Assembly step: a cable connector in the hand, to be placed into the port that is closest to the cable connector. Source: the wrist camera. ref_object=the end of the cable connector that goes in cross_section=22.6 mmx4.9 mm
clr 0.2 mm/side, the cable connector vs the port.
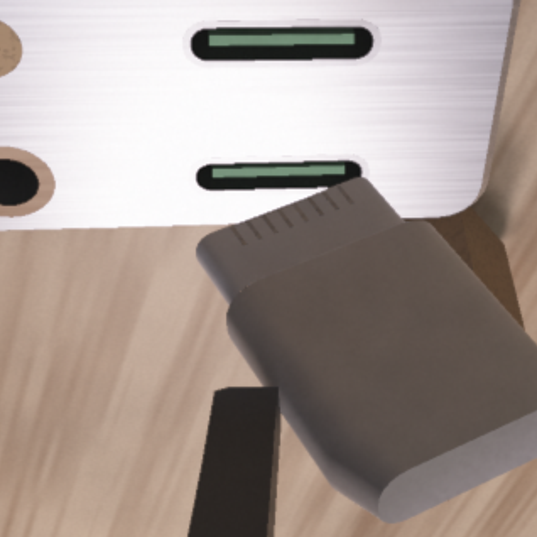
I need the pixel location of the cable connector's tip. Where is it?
[284, 219]
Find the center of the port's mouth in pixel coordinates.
[282, 43]
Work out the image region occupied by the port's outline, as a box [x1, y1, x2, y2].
[189, 25, 374, 61]
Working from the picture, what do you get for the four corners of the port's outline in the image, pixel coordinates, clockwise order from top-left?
[189, 27], [374, 25], [371, 59], [191, 61]
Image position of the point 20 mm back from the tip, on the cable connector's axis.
[370, 328]
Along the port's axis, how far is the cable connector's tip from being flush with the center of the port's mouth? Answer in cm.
2.7 cm
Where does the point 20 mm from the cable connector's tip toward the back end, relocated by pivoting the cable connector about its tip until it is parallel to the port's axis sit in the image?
[298, 352]
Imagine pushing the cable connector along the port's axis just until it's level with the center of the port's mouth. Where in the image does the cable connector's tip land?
[268, 70]
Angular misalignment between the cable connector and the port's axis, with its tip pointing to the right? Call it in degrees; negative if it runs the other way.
-23
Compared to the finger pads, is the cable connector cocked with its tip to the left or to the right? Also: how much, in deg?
left, 30 degrees
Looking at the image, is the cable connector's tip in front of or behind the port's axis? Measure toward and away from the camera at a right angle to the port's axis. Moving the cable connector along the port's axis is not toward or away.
behind
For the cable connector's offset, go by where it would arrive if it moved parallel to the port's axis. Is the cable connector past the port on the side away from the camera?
Yes
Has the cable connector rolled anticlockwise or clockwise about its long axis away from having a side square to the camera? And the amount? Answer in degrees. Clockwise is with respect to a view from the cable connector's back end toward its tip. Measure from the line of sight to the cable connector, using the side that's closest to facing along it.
clockwise, 24 degrees
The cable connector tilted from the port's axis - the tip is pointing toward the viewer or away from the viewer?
away
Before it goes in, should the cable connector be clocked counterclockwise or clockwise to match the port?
clockwise
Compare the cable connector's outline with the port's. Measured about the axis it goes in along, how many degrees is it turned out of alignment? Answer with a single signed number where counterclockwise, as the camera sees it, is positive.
+4 degrees
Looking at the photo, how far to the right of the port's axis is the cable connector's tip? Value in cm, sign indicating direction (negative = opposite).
-0.2
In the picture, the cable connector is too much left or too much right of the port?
Too much left
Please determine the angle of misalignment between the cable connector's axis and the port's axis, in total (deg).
23 degrees
